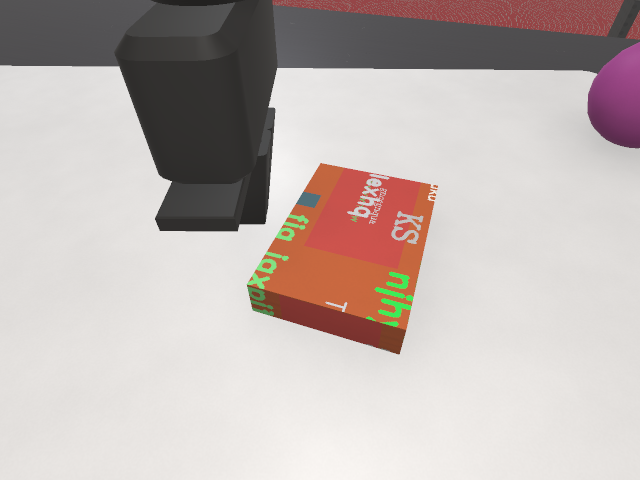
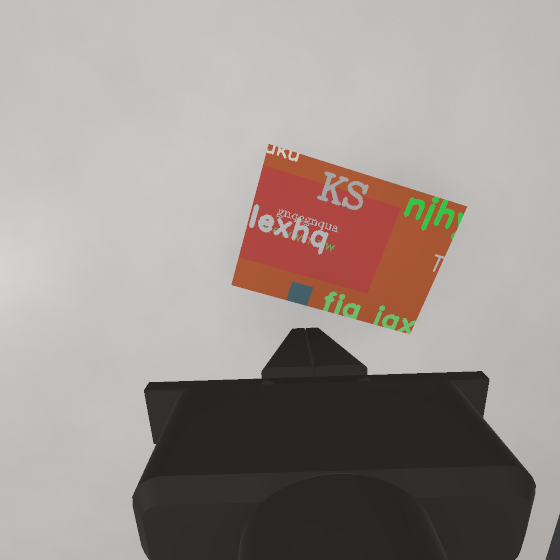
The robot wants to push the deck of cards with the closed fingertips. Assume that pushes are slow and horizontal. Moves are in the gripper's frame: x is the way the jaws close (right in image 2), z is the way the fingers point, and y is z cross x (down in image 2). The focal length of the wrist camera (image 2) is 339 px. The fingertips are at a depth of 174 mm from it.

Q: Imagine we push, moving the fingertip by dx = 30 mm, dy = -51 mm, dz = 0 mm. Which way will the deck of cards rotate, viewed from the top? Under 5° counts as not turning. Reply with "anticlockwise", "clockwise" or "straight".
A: anticlockwise

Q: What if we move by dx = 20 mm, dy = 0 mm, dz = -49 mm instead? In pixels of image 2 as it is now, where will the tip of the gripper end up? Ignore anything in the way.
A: (368, 404)
